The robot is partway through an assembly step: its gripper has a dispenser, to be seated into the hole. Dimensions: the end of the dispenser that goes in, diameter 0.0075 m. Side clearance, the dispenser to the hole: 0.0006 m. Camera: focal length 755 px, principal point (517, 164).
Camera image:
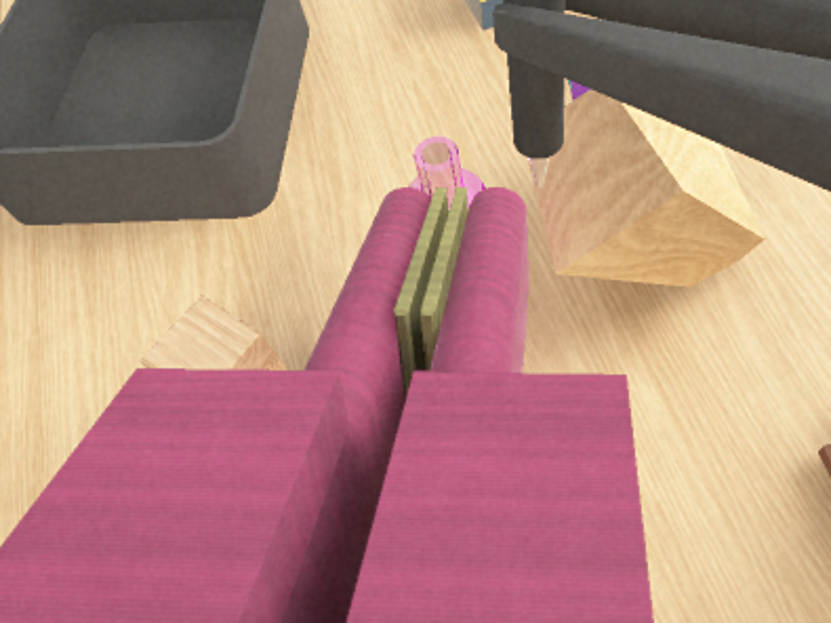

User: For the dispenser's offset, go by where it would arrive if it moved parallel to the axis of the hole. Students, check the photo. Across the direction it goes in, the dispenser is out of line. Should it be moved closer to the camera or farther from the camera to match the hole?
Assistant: Farther

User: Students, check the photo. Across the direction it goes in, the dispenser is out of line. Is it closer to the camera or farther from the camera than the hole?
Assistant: Closer

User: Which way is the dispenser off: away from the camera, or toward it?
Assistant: toward

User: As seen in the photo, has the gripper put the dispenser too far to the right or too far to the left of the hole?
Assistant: It has put it too far to the right.
